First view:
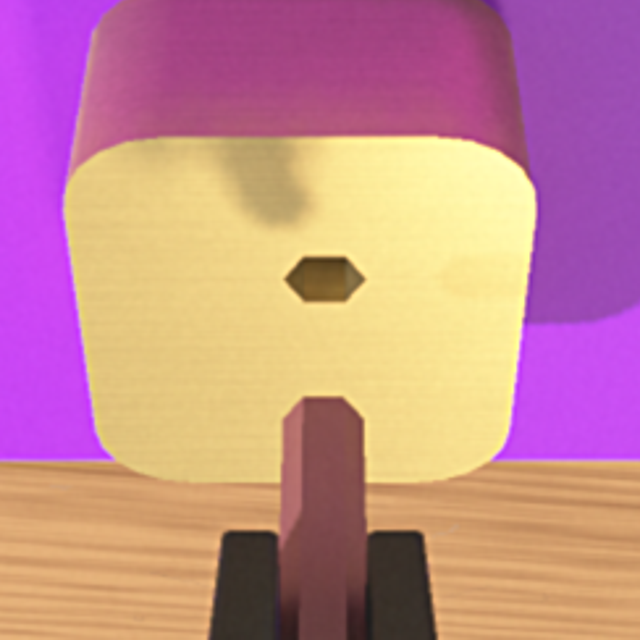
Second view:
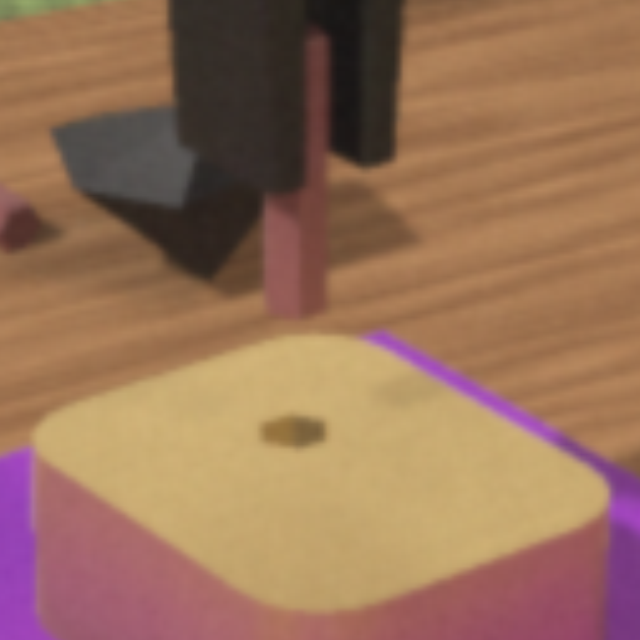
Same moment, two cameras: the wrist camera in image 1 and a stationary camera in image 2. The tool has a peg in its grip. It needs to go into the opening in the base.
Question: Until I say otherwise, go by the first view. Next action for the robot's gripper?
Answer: It's lined up and straight, so slide it straight in.
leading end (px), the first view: (323, 413)
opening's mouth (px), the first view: (324, 279)
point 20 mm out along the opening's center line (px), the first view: (324, 473)
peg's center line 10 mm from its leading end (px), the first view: (323, 520)
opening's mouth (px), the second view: (294, 431)
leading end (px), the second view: (295, 308)
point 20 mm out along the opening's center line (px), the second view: (295, 254)
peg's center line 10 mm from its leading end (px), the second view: (295, 219)
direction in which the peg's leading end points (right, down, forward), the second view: [-0.03, 0.94, 0.33]
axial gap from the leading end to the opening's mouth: 14 mm
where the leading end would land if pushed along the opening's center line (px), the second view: (295, 433)
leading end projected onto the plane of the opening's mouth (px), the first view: (323, 281)
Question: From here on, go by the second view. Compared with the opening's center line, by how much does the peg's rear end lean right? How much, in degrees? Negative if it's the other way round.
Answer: 0
